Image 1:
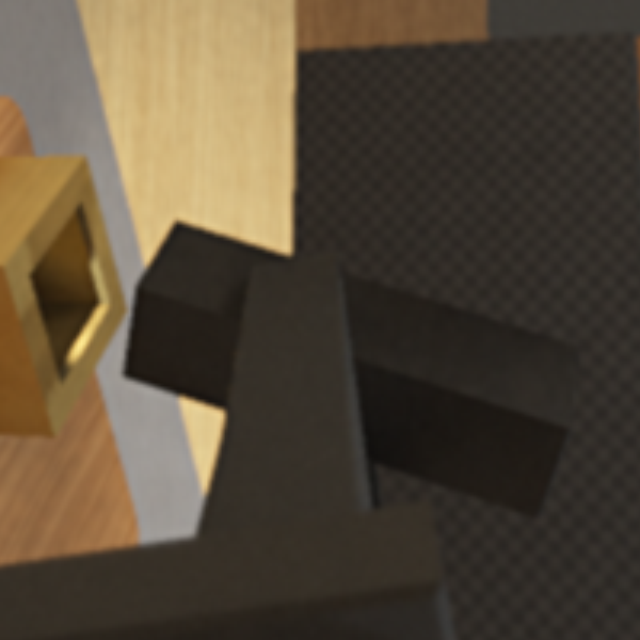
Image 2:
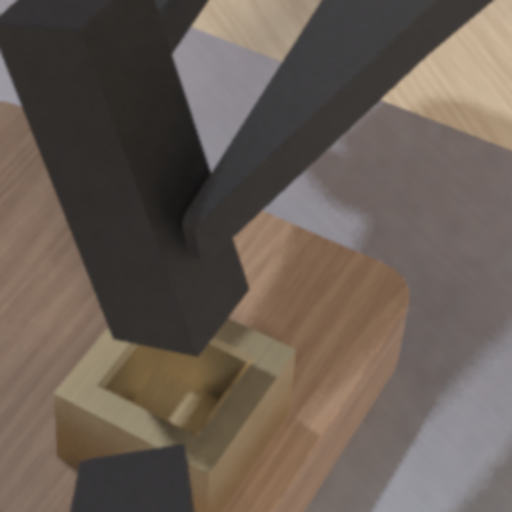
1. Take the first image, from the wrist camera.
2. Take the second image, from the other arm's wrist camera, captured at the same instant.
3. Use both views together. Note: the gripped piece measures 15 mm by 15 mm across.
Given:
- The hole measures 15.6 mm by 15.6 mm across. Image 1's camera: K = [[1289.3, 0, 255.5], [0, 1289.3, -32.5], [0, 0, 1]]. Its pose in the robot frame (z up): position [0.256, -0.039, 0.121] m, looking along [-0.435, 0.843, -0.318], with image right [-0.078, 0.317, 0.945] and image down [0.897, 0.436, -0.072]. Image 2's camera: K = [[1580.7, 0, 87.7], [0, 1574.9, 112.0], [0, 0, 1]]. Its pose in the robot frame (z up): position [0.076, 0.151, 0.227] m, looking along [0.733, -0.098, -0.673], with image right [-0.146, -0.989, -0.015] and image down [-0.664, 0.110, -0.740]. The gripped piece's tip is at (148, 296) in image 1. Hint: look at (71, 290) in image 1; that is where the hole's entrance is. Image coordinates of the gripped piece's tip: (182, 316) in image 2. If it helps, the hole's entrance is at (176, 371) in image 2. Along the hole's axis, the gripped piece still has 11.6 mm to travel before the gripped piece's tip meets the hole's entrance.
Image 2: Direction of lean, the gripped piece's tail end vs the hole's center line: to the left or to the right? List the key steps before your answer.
Tip at (182, 316)
50 mm back along its center line: (76, 24)
If it were straight, that would be at (192, 53)
The difference has a component of 118.9 px to the left
At about 7.88 px/mm, that's 118.9 / 7.88 = 15.1 mm
Its tail end leans asin(15.1 / 50) = 18° that way, so its tip points to the right
Answer: Left
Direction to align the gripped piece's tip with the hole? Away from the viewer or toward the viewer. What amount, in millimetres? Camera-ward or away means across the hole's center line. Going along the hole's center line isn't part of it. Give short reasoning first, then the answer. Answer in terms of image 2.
Image 2: tip at (182, 316), hole at (176, 371)
Image 1: tip at (148, 296), hole at (71, 290)
Let g be the gap along the axis, d the offset away from image 2's camera, and s the offset to the right in image 2
s ≈ 0.5 mm
In image 2 it looks 8.0 mm out along the axis: 0.62 g + 0.78 d = 8.0
In image 1 it looks 10.0 mm out along the axis: 0.89 g - 0.19 d - 0.41 s = 10.0
Solving: g = 11.7 mm, d = 1.0 mm
Answer: Toward, 1.0 mm
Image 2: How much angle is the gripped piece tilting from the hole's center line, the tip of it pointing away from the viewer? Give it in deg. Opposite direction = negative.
-11
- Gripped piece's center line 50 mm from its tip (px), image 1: (524, 419)
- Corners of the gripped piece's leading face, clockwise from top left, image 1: (174, 218), (160, 305), (120, 376), (134, 286)
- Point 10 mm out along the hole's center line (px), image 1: (139, 291)
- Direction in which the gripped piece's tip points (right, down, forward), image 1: [-0.95, -0.26, 0.19]
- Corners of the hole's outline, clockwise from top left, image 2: (158, 316), (247, 358), (195, 430), (104, 384)
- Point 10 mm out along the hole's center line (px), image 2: (178, 328)
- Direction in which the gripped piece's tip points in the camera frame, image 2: [0.30, 0.82, 0.48]
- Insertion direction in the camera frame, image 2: [0.02, 0.74, 0.67]
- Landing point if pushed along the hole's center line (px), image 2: (180, 366)
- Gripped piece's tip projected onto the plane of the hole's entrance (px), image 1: (68, 295)
